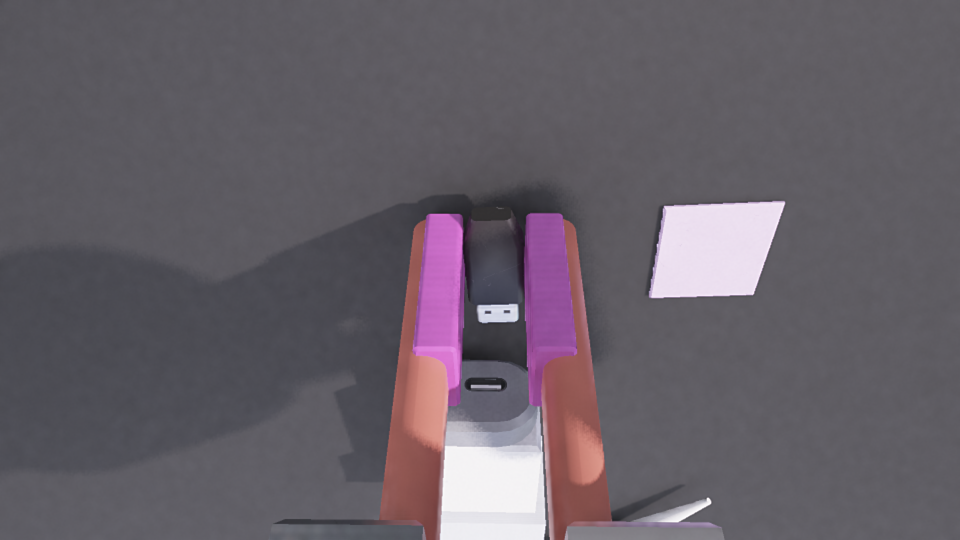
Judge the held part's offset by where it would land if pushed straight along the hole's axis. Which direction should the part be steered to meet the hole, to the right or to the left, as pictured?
It should be steered to the left.

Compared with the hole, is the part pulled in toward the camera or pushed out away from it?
Pushed out

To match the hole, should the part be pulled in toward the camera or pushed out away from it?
Pulled in

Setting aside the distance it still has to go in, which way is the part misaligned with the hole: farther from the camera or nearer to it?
Farther

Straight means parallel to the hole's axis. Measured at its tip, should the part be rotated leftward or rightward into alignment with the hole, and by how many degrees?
Leftward, 2.5°

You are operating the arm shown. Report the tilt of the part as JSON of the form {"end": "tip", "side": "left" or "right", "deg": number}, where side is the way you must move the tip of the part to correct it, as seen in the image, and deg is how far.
{"end": "tip", "side": "left", "deg": 2.5}
